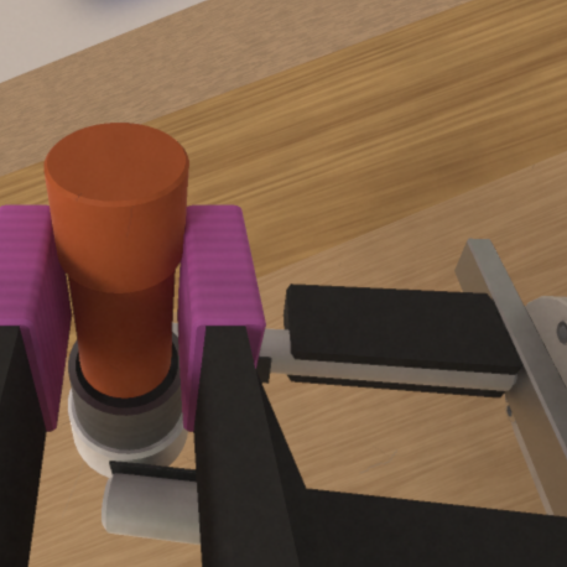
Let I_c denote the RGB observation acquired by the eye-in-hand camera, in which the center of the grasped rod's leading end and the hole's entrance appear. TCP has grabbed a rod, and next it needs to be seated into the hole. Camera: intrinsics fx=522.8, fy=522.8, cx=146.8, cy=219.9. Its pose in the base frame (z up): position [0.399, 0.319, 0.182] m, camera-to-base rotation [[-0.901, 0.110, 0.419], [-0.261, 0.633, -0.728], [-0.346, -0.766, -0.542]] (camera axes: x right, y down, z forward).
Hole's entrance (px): [127, 360]
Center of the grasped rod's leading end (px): [125, 356]
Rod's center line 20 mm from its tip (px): [122, 286]
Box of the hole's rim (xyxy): [75, 319, 178, 408]
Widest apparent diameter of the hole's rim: 103 px
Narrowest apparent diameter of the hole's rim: 88 px
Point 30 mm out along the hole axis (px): [120, 248]
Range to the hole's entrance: 10.4 cm
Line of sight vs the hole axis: 34°
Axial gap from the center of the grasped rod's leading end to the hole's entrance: 1.3 mm
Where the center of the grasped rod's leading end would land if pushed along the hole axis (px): [126, 360]

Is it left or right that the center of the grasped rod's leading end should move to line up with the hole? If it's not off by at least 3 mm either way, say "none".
none

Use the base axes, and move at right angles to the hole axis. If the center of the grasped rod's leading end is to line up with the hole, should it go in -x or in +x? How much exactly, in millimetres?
-x, 0.2 mm

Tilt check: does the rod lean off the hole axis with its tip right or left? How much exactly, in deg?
Left, 1°

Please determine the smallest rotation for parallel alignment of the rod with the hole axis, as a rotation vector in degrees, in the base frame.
[0, 1, 0]

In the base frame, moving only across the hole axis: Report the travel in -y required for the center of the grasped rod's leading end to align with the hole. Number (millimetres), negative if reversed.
0.1

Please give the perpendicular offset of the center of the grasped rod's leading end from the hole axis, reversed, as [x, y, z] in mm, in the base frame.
[-0.2, -0.1, -0.1]

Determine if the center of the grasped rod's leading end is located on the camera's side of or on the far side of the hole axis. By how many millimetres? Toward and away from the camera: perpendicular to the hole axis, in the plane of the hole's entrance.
0.0 mm

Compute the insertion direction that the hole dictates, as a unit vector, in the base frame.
[0.35, 0.00, -0.94]
